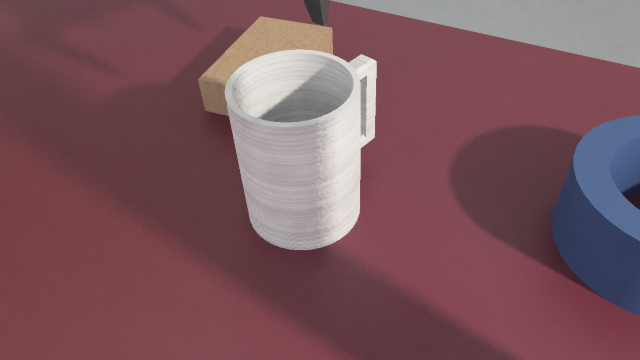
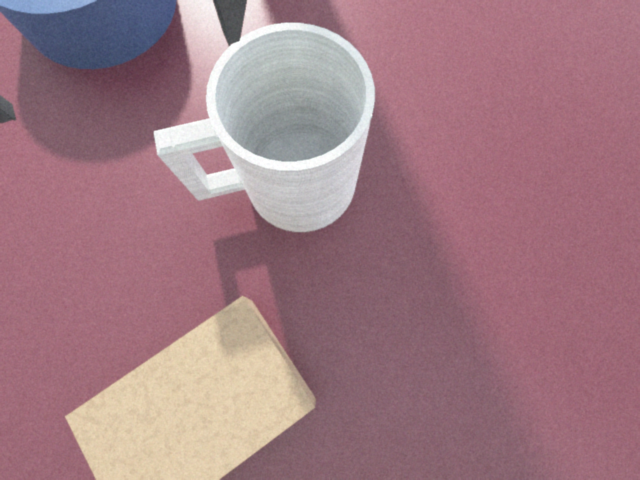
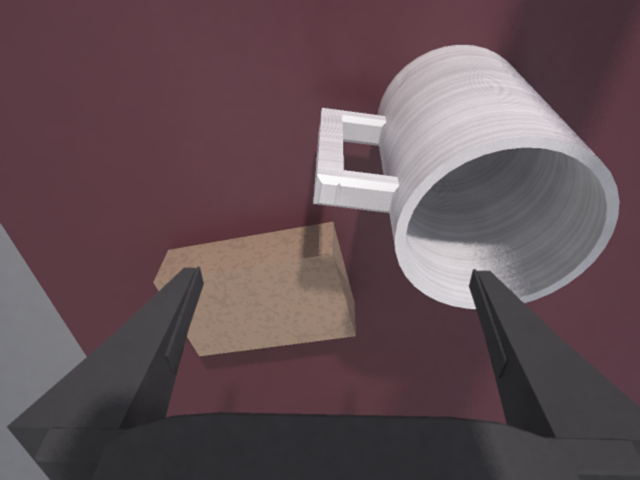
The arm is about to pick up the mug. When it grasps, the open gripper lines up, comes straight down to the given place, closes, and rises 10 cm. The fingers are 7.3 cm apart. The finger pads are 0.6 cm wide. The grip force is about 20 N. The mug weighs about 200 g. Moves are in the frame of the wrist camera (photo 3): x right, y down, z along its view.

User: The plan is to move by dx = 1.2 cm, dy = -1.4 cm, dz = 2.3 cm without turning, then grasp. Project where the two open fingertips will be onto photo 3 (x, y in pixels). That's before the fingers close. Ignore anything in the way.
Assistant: (256, 226) and (483, 227)

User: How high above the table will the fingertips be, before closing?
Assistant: 9.4 cm

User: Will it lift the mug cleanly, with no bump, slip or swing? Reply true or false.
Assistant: false

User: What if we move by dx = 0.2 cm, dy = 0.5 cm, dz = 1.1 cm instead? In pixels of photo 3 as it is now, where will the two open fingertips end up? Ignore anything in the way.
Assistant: (218, 287) and (464, 289)

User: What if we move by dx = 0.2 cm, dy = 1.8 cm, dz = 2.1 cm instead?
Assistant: (224, 325) and (453, 329)

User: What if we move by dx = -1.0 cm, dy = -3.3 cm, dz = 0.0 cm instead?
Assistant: (165, 154) and (432, 154)

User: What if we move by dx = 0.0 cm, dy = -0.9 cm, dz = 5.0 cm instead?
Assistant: (235, 241) and (427, 242)
